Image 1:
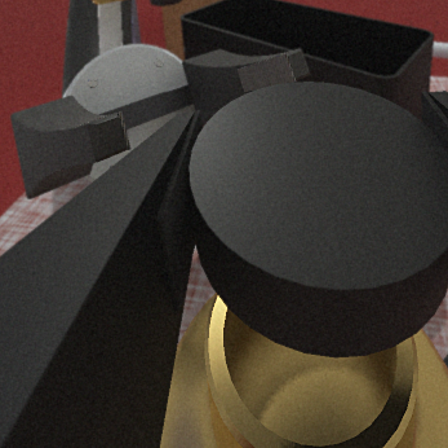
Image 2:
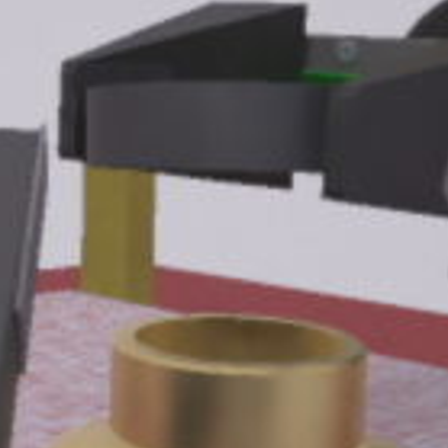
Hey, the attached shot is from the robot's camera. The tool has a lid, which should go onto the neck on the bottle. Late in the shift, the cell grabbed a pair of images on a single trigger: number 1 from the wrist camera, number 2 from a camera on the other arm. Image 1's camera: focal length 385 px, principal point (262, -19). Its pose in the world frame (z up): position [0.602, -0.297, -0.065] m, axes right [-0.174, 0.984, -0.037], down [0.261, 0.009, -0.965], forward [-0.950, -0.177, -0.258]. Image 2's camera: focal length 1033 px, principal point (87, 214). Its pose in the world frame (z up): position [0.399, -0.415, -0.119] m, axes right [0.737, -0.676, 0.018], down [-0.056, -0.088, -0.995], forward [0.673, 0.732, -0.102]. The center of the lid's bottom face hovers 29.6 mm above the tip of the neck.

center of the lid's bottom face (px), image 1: (317, 208)
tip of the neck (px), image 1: (307, 326)
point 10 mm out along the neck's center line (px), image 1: (307, 290)
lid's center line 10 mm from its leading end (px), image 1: (319, 167)
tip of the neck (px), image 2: (237, 338)
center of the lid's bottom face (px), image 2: (227, 171)
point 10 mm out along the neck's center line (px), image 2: (239, 282)
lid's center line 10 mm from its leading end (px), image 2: (228, 113)
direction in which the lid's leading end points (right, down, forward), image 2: [-0.02, 1.00, 0.05]
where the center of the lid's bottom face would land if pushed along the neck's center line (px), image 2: (221, 337)
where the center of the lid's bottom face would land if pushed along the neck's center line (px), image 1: (317, 318)
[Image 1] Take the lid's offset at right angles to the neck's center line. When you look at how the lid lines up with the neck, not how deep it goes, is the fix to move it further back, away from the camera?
No
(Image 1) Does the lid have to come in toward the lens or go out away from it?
in
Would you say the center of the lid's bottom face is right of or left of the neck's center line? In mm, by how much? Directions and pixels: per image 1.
right, 2.1 mm
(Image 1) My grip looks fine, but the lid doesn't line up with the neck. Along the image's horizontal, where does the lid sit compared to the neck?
To the right of it.
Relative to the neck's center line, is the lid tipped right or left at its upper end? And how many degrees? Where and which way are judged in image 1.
right, 2°
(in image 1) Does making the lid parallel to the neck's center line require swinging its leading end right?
yes
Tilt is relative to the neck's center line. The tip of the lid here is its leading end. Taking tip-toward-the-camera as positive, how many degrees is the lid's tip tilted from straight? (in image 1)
-2 degrees
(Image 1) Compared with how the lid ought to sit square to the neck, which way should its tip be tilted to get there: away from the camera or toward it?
Toward it
